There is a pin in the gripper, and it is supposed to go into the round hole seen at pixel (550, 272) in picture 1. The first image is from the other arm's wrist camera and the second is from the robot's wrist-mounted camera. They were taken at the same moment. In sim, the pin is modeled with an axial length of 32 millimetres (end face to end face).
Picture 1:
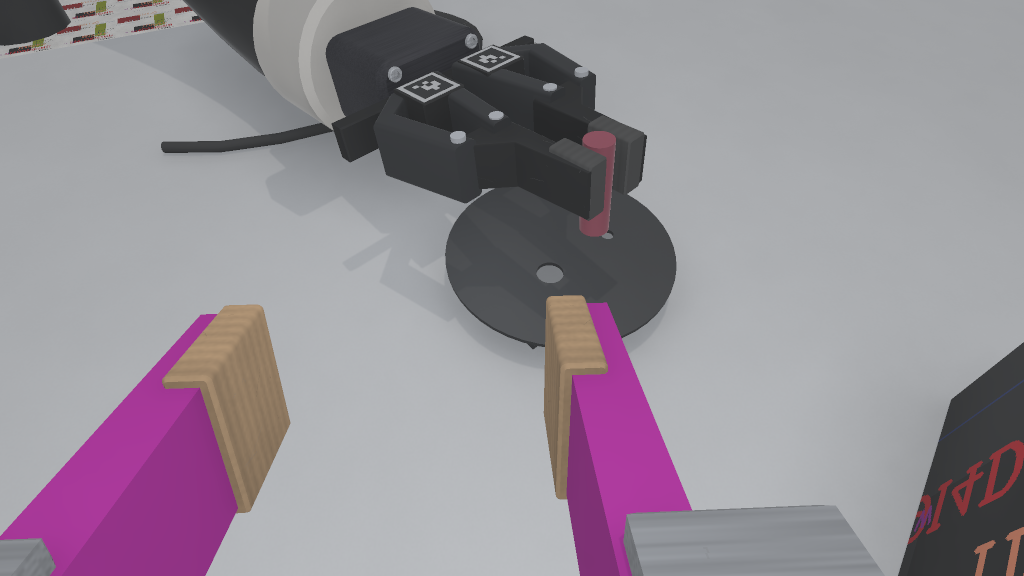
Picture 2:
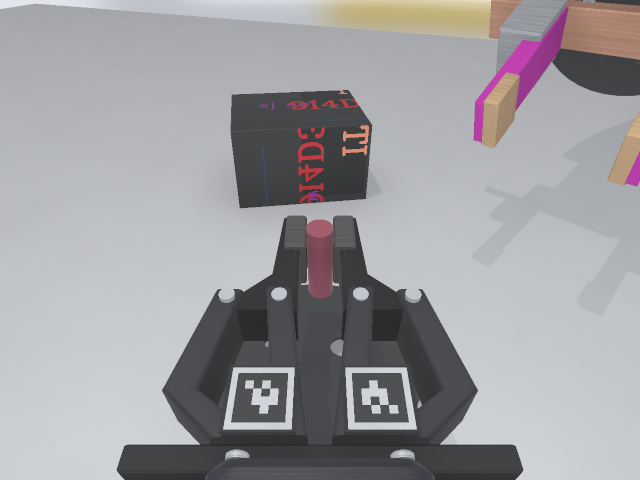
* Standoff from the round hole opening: 0.0230 m
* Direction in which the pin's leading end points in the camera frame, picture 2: [0.01, 0.73, 0.68]
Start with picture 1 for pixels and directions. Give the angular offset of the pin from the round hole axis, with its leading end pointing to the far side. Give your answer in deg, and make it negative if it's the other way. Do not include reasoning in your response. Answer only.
-4.9
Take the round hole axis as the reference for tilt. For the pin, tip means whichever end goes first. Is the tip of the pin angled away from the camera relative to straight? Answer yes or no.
no
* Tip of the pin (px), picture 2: (320, 289)
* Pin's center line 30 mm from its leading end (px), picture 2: (319, 232)
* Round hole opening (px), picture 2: (342, 346)
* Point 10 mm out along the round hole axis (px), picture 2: (343, 329)
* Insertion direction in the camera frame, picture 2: [-0.01, 0.80, 0.60]
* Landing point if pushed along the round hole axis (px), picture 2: (320, 328)
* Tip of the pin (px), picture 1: (593, 227)
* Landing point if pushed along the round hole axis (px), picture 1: (586, 273)
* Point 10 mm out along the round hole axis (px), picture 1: (551, 253)
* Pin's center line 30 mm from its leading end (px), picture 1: (598, 145)
